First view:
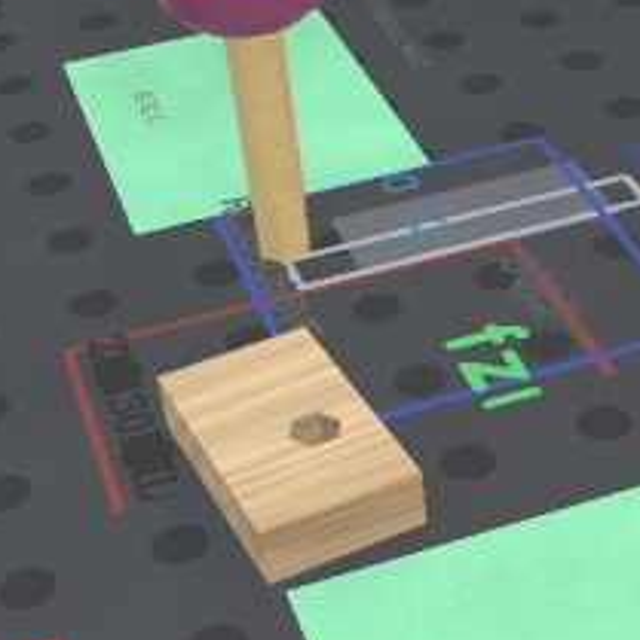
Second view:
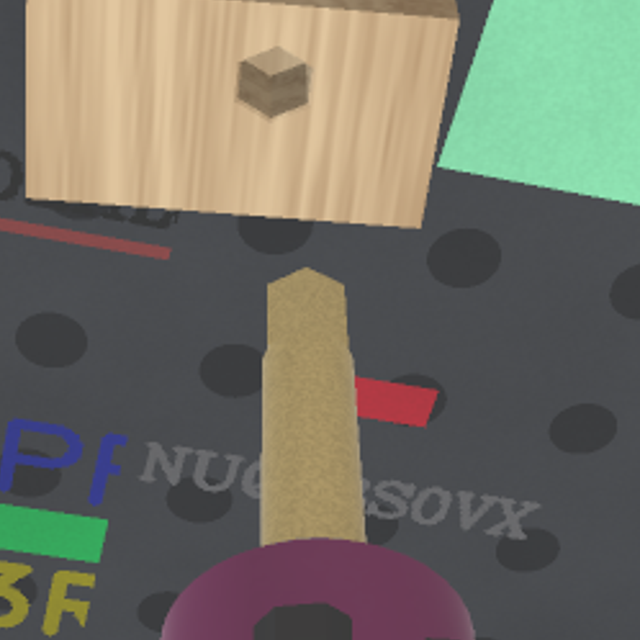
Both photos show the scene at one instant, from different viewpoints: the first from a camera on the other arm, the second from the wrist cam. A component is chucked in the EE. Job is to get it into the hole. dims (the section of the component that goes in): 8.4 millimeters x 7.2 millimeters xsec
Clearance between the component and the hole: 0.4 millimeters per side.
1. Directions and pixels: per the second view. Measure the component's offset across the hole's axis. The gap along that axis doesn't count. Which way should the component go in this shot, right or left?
It should go left.
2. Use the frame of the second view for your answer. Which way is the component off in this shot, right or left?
It's off to the right.
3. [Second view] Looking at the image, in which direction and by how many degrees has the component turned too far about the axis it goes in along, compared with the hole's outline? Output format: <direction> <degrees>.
counterclockwise 5
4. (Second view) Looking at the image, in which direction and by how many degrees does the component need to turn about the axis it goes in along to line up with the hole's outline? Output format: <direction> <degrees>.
clockwise 5
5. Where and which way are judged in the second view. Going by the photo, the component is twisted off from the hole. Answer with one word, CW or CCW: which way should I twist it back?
CW
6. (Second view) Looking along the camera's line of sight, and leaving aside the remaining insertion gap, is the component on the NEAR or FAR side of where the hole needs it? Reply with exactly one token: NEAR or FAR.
FAR
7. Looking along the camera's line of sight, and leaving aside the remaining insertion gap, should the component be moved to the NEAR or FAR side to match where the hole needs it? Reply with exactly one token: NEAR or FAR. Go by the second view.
NEAR
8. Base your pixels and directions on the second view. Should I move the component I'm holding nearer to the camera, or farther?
I should move it nearer.
